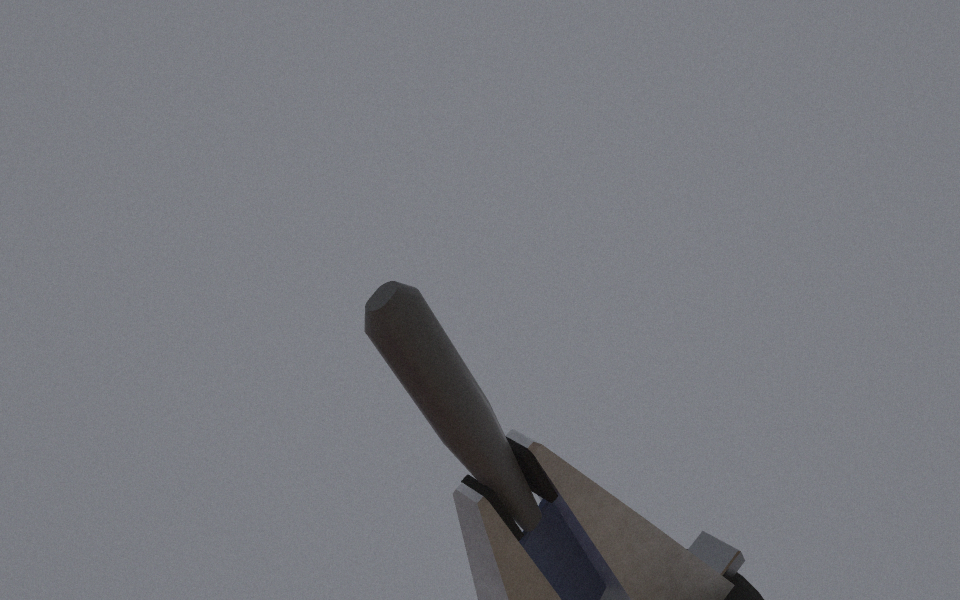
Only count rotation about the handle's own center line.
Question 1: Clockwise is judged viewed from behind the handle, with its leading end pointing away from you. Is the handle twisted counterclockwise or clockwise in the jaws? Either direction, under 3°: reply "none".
Clockwise
